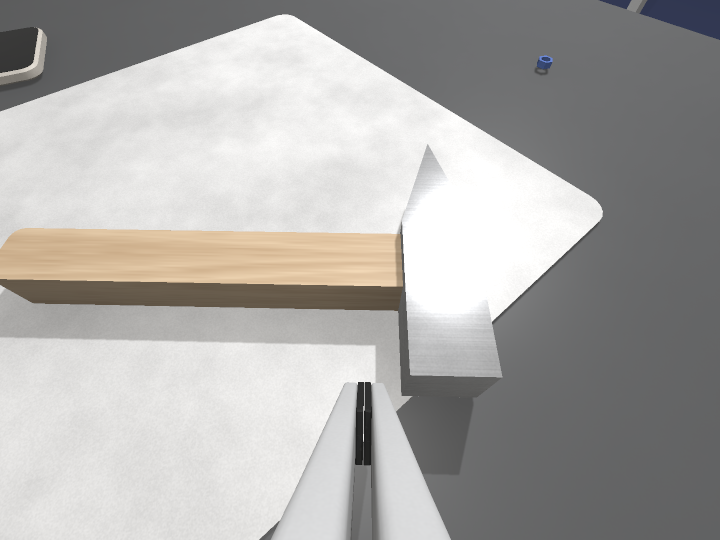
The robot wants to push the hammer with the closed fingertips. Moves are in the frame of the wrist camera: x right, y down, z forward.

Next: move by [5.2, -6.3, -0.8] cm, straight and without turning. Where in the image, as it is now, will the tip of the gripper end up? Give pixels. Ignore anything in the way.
[523, 221]

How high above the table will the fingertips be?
5.5 cm

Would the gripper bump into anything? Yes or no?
Yes

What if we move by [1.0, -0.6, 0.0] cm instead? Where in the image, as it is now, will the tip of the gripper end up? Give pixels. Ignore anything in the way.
[392, 386]

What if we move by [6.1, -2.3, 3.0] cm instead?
[502, 325]

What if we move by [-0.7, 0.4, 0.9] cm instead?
[346, 405]
